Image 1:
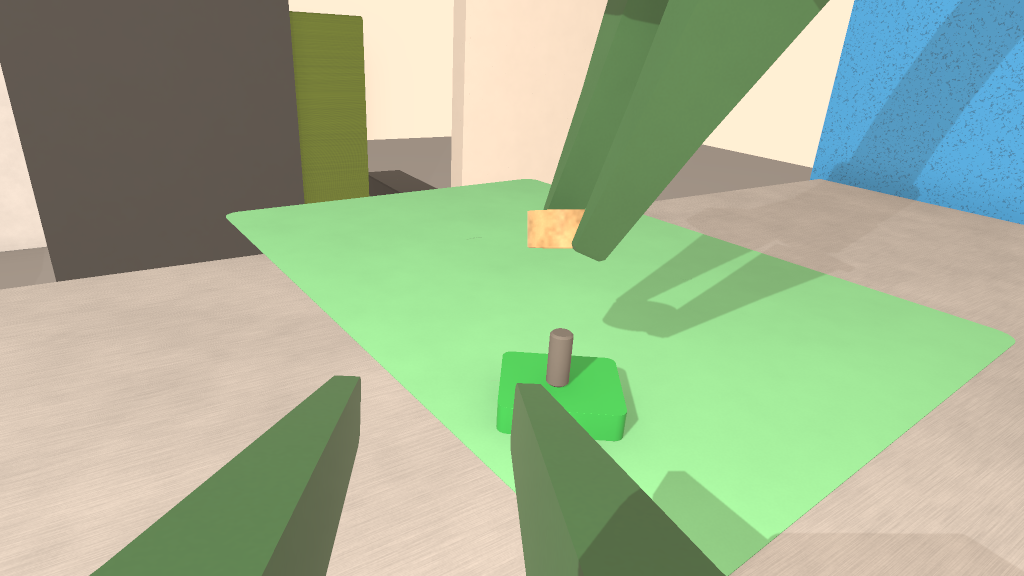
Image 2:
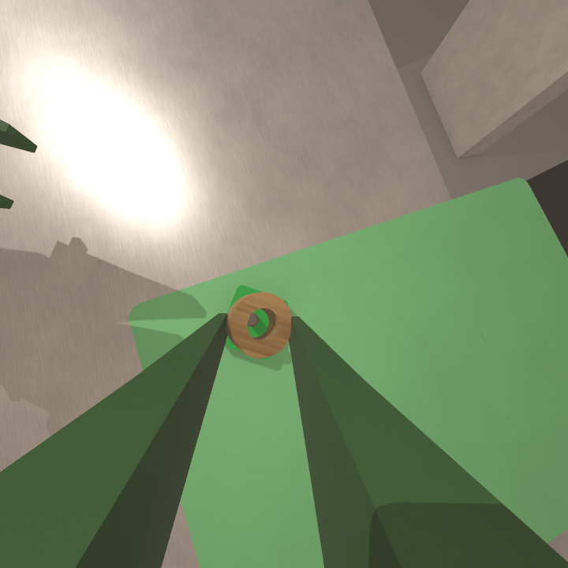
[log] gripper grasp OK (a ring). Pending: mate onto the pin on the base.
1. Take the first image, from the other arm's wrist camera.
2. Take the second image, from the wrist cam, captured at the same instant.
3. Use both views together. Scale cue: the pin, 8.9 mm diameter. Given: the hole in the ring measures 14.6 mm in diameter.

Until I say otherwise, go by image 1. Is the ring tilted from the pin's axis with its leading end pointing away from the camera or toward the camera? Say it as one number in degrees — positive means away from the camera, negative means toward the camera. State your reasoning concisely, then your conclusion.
Leading end at [567, 247]
10 mm back along its center line: [568, 219]
If it were straight, that would be at [570, 220]
The difference has a component of 2.3 px away from the camera
At about 0.77 px/mm, that's 2.3 / 0.77 = 3.0 mm
Its tail end leans asin(3.0 / 10) = 17° that way, so its leading end points toward the camera
Final answer: -17
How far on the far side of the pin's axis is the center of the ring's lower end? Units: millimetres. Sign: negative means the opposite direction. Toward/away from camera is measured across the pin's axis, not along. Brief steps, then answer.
Leading end at [567, 247], pin at [562, 332]
Gap along the axis ≈ 32.6 mm
Pushed straight on, it lands at [560, 328]
Its miss has a component of 3.5 px away from the camera
Scale that way ≈ 1.18 px/mm
Offset = 3.5 / 1.18 = 3.0 mm
Final answer: 3.0
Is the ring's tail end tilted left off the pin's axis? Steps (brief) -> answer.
Leading end at [567, 247]
10 mm back along its center line: [568, 219]
If it were straight, that would be at [570, 220]
The difference has a component of 2.5 px left
At about 2.82 px/mm, that's 2.5 / 2.82 = 0.9 mm
Its tail end leans asin(0.9 / 10) = 5° that way, so its leading end points right
Final answer: yes
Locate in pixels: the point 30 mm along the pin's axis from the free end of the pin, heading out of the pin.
[569, 257]
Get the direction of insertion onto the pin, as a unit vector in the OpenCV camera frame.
[-0.06, 0.92, 0.39]
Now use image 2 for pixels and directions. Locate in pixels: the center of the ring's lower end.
[255, 322]
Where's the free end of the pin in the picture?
[251, 320]
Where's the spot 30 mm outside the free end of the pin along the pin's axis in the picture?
[249, 321]
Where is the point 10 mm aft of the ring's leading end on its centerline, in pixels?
[261, 324]
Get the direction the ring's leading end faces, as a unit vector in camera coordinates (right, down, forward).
[-0.42, 0.10, 0.90]
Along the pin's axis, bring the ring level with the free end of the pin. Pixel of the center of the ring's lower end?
[256, 320]
